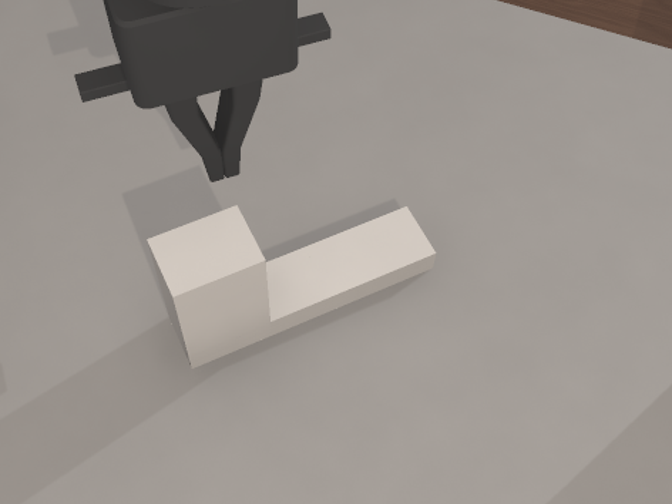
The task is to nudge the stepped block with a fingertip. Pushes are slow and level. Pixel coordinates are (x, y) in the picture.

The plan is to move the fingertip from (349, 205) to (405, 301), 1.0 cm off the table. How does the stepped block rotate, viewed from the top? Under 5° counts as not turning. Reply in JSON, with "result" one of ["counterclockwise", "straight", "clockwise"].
{"result": "clockwise"}
